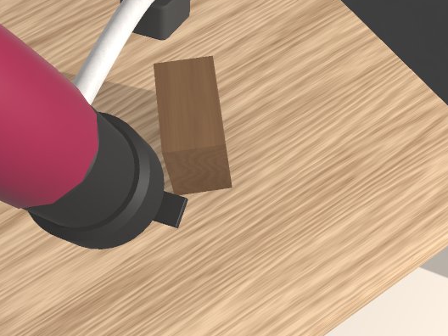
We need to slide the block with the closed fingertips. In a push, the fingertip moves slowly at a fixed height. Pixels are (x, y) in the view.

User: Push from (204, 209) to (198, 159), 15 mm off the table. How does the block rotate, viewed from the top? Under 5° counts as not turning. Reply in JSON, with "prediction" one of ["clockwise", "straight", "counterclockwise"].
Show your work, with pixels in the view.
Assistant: In the view, it goes mostly up.
The center of mass is at (193, 126). Projected to the push's height, it's at (196, 140).
The push's line passes through the center of mass.
Pushing up, through the center of mass, slides it with almost no turn.
Answer: {"prediction": "straight"}
